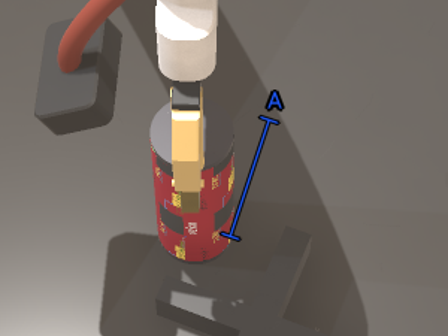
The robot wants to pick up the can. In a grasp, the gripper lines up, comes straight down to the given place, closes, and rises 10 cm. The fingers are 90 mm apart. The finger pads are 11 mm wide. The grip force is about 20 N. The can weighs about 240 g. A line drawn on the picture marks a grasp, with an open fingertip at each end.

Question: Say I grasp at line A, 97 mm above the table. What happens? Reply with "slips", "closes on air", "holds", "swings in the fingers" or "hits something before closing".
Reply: closes on air
